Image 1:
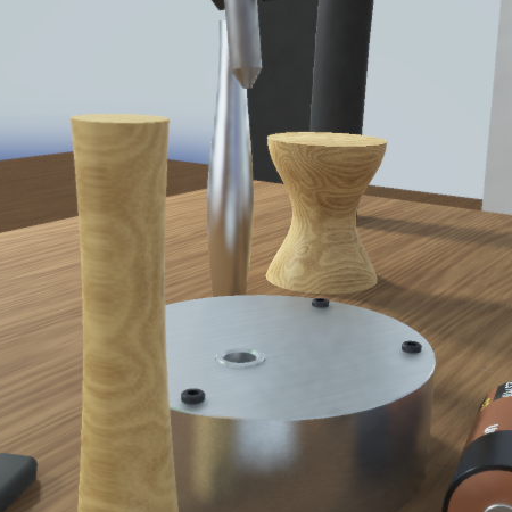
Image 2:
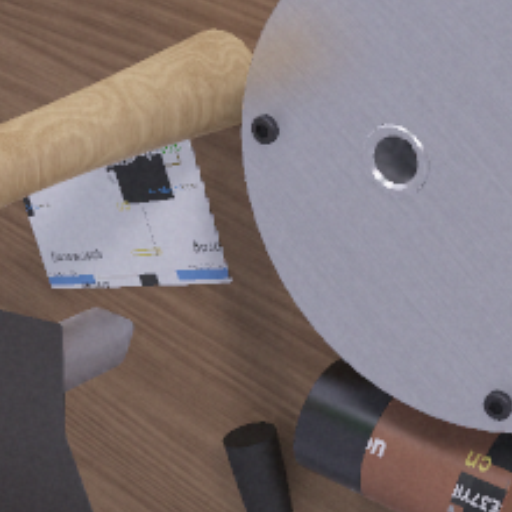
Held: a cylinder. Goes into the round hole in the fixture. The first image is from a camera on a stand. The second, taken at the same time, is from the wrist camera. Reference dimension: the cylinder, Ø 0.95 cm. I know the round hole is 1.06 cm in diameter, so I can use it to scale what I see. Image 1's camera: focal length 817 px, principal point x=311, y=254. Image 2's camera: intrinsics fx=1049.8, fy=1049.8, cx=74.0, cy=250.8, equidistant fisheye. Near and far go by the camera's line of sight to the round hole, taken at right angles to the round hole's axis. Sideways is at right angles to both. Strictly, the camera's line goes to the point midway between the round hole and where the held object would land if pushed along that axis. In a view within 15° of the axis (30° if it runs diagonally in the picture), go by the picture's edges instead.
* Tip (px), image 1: x=247, y=88
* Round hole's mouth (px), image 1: x=240, y=355
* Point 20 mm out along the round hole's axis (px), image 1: x=241, y=295
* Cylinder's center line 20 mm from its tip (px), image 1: x=242, y=18
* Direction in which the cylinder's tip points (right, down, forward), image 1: [0.06, 0.98, 0.17]
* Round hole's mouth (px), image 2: x=393, y=161
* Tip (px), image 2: x=127, y=326
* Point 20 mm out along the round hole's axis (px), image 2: x=344, y=191
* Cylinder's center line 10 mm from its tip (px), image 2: x=83, y=346
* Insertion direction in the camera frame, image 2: [0.71, -0.35, 0.61]
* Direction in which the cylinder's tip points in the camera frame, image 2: [0.68, -0.25, 0.69]
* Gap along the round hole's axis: 84.0 mm
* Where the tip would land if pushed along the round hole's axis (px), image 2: x=396, y=164
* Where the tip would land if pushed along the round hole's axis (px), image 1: x=242, y=354
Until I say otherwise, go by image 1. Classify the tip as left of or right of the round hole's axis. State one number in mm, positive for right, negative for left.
0.8
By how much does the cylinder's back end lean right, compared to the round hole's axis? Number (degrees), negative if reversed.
-6
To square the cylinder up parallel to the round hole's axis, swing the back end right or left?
Right
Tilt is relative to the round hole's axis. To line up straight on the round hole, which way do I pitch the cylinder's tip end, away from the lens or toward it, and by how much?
Away from the lens, 5°
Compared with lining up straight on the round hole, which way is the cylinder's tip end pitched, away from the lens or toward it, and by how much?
Toward the lens, 5°
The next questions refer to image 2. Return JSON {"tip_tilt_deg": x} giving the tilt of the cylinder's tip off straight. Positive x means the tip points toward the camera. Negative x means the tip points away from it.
{"tip_tilt_deg": -6}
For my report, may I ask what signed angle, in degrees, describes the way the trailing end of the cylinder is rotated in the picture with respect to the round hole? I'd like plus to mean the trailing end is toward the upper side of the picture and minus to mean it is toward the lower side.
+4°
